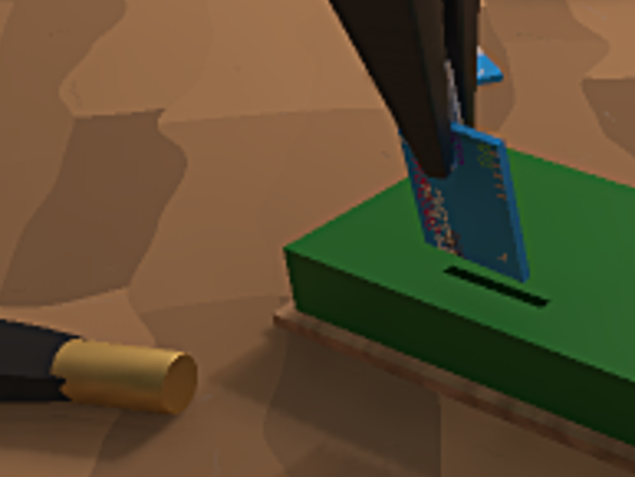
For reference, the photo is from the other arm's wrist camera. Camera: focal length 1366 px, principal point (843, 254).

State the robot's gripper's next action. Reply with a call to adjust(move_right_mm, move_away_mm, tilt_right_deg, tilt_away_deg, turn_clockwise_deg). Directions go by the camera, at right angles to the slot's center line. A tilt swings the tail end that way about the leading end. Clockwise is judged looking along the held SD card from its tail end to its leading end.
adjust(2.9, 2.5, 4, 8, -1)

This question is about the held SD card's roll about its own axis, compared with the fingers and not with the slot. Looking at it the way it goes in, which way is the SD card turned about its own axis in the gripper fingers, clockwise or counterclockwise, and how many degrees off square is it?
18.0° clockwise

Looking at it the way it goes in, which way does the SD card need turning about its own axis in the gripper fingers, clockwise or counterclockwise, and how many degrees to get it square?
18.0° counterclockwise

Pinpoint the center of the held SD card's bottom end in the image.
(477, 260)

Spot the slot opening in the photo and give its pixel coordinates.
(496, 286)

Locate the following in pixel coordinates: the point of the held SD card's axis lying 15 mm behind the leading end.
(463, 198)

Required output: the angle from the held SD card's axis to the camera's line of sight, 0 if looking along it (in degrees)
50.7

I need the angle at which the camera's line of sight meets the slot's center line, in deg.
57.4

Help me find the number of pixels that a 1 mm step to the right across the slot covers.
5.2

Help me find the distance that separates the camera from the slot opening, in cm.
27.8 cm

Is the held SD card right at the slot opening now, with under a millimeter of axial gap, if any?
no

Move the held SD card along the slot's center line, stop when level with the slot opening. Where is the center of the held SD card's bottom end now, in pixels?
(481, 295)
